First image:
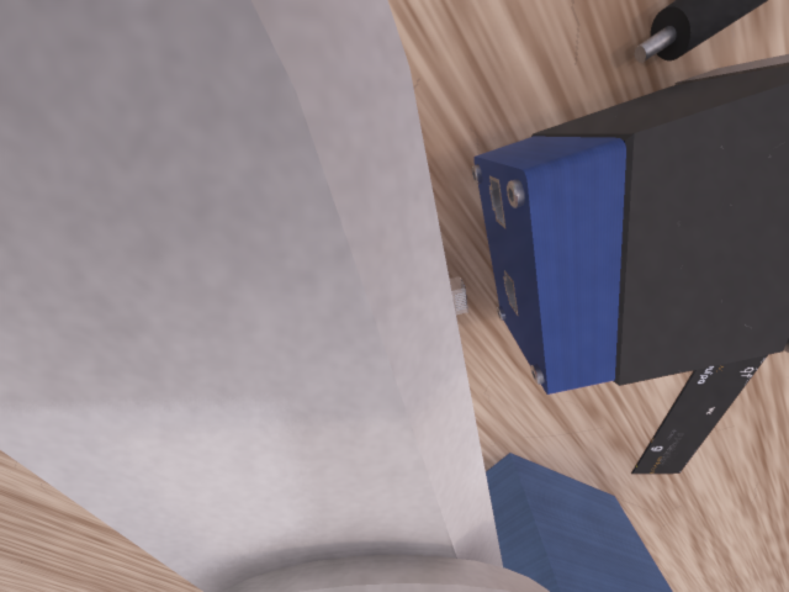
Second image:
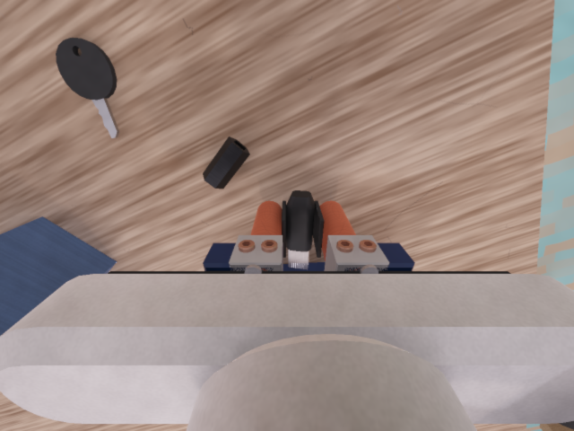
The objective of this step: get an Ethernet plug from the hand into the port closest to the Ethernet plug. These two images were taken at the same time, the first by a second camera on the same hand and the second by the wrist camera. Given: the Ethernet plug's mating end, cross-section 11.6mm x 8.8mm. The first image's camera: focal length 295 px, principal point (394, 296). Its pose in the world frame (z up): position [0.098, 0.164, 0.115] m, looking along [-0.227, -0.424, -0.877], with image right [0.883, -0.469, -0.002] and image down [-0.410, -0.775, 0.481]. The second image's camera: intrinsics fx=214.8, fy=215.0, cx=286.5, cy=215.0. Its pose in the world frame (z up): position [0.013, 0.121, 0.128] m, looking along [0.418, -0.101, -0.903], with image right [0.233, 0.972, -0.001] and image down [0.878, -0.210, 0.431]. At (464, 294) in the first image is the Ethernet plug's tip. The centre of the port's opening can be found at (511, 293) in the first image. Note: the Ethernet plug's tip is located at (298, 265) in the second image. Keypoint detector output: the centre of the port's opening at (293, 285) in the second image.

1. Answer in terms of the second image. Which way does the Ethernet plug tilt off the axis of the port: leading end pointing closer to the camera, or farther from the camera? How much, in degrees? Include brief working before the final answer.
If it were straight, the Ethernet plug would be seen about 51° from end-on
It's seen about 49° from end-on
Its tail end leans 51 - 49 = 2° closer to the camera, so its leading end points farther from the camera
So: Farther, 2°

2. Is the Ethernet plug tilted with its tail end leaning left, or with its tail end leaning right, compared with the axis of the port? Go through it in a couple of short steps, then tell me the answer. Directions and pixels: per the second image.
Leading end at (298, 265)
30 mm back along its center line: (300, 222)
If it were straight, that would be at (296, 221)
The difference has a component of 3.2 px right
At about 1.83 px/mm, that's 3.2 / 1.83 = 1.7 mm
Its tail end leans asin(1.7 / 30) = 3° that way, so its leading end points left
So: Right

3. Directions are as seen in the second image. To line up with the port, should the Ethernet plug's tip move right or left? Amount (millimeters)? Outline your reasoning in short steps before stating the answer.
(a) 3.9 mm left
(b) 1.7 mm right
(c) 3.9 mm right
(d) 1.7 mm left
Leading end at (298, 265), port at (293, 285)
Gap along the axis ≈ 15.6 mm
Pushed straight in, it lands at (299, 284)
Its miss has a component of 6.1 px right
Scale that way ≈ 1.56 px/mm
Offset = 6.1 / 1.56 = 3.9 mm
So: a
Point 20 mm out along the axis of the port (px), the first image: (455, 307)
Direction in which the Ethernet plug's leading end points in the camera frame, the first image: [0.97, -0.24, -0.09]
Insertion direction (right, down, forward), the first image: [0.95, -0.27, -0.15]
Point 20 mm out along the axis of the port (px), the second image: (291, 260)
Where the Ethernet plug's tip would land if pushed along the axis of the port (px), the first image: (508, 282)

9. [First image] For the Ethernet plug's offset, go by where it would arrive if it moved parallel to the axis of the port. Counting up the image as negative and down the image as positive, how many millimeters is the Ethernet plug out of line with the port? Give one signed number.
-3.8 mm

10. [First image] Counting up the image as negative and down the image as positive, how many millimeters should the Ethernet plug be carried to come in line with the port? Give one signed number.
+3.8 mm
